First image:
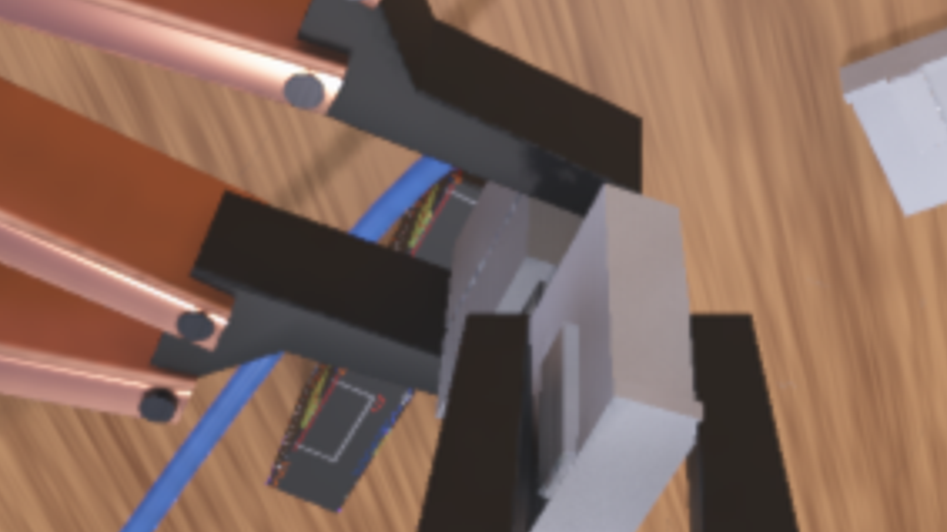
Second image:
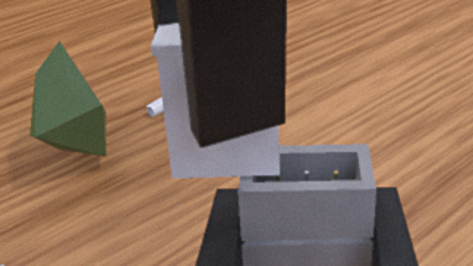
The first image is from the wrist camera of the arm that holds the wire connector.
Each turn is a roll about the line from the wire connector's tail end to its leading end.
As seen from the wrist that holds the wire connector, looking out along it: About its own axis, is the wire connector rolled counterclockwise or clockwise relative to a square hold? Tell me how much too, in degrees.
23 degrees clockwise

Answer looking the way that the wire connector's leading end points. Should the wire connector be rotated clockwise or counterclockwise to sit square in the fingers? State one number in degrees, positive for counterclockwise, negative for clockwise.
+23

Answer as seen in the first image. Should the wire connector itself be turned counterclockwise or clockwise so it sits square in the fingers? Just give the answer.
Counterclockwise

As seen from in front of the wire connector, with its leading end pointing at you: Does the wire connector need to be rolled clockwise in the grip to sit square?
Yes

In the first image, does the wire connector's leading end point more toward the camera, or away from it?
Away
